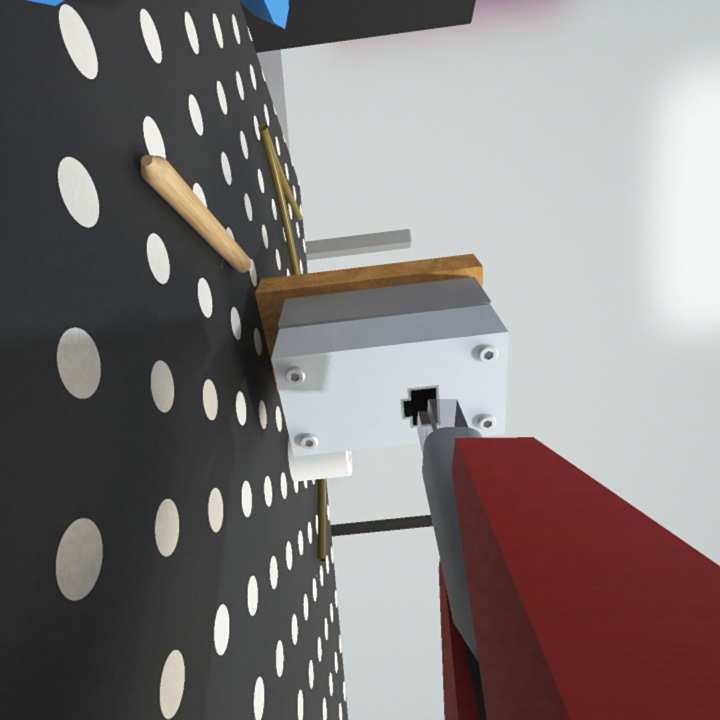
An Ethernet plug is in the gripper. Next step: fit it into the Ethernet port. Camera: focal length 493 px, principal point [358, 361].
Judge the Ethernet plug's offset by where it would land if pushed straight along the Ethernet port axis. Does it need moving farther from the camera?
Yes.
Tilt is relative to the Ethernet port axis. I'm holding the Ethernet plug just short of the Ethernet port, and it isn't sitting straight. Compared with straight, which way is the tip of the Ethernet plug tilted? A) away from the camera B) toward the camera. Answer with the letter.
A
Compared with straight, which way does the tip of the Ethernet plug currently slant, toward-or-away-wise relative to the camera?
Away from the camera
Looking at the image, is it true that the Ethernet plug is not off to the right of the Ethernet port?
No
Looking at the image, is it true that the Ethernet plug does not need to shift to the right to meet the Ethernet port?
Yes
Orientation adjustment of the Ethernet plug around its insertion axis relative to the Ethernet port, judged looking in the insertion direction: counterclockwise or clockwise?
counterclockwise
